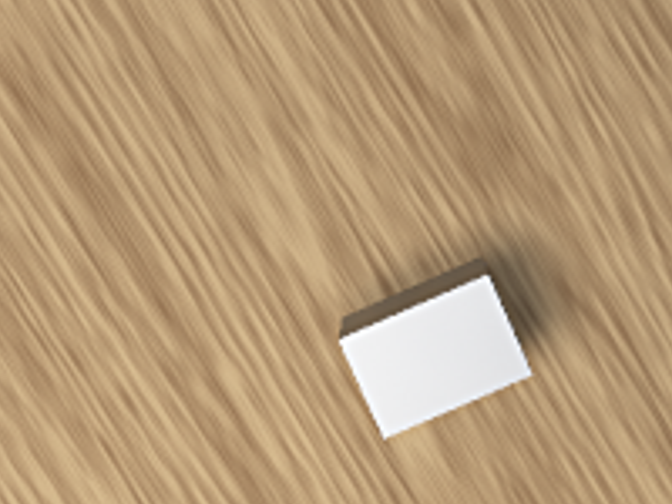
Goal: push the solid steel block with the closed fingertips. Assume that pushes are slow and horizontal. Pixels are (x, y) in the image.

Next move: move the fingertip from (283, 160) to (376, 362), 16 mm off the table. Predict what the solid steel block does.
It slides, and turns counterclockwise by about 50° (seen from above).

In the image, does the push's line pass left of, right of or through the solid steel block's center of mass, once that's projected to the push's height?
Left of it

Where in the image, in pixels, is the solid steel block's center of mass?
(434, 345)
